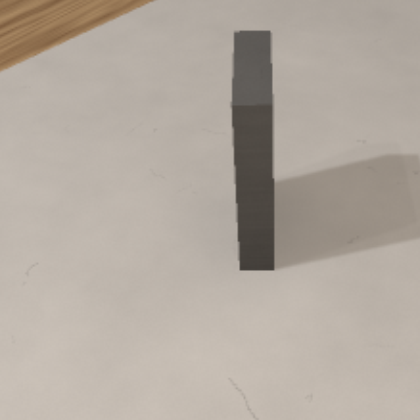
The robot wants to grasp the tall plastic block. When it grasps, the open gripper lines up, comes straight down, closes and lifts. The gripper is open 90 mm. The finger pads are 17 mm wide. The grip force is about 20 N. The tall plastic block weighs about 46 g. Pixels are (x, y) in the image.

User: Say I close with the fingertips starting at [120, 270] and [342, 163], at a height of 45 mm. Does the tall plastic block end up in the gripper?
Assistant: No.
